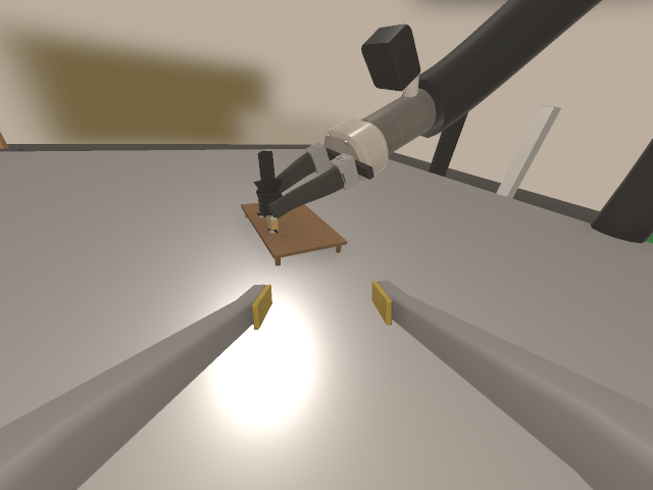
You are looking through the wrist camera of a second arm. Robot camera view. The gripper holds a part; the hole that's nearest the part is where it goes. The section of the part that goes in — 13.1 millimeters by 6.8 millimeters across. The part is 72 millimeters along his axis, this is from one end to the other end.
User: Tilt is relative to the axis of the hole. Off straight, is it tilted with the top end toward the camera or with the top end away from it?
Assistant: Top away

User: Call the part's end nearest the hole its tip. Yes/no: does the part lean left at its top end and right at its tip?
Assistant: yes

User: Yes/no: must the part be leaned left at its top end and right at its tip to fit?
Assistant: no
